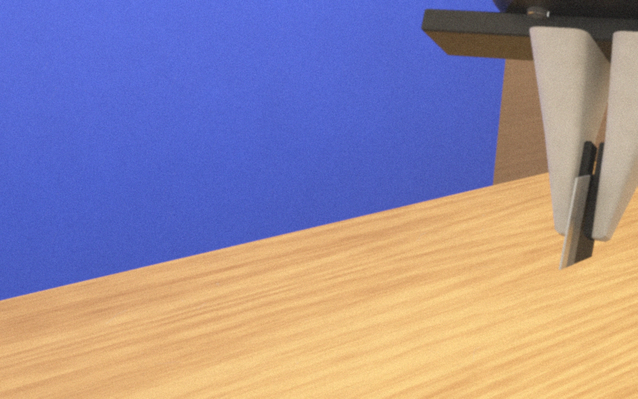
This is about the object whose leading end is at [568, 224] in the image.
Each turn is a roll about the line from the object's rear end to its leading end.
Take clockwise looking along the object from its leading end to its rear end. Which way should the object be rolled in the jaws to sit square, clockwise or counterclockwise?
counterclockwise
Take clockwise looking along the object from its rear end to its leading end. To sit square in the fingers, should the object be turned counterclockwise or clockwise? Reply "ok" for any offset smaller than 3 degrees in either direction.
clockwise
